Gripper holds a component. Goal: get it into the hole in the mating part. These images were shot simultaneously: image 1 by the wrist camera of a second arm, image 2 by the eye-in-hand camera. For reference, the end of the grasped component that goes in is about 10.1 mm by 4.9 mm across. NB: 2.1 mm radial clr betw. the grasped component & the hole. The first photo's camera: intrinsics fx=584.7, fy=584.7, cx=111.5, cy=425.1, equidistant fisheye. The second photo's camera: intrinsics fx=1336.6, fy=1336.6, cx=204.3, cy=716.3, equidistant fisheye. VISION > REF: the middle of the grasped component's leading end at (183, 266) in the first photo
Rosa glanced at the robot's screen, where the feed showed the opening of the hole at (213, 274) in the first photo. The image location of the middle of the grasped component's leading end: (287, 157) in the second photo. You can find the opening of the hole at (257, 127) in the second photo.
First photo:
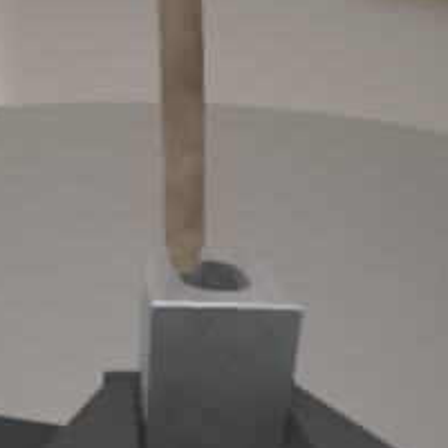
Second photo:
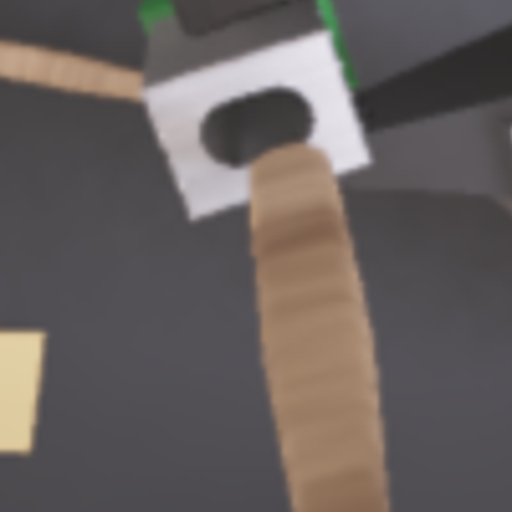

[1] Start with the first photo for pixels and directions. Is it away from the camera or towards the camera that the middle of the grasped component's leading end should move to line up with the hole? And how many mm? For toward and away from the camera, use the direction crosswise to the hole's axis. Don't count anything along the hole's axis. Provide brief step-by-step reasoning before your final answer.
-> The first photo: leading end at (183, 266), hole at (213, 274)
The second photo: leading end at (287, 157), hole at (257, 127)
Let g be the gap along the axis, d the offset away from the first photo's camera, and s the offset to the right in the first photo
s ≈ -4.0 mm
In the first photo it looks 0.8 mm out along the axis: 0.96 g + 0.28 d + 0.01 s = 0.8
In the second photo it looks 3.2 mm across the axis (right is positive): -1.0 d - 0.09 s = 3.2
Solving: g = 1.7 mm, d = -2.8 mm
So: Away, 2.8 mm
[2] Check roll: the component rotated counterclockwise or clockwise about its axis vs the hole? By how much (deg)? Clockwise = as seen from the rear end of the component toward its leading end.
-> Clockwise, 2 degrees
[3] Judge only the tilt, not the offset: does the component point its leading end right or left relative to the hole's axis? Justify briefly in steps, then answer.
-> Leading end at (183, 266)
20 mm back along its center line: (181, 110)
If it were straight, that would be at (188, 110)
The difference has a component of 6.8 px left
At about 8.4 px/mm, that's 6.8 / 8.4 = 0.8 mm
Its rear end leans asin(0.8 / 20) = 2° that way, so its leading end points right
So: Right
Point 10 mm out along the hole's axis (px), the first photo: (217, 201)
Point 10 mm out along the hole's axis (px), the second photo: (260, 153)
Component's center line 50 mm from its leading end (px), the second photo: (320, 364)
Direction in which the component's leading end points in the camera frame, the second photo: [-0.01, -0.72, 0.70]
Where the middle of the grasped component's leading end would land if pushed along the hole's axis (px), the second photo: (286, 153)
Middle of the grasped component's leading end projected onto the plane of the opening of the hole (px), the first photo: (182, 278)
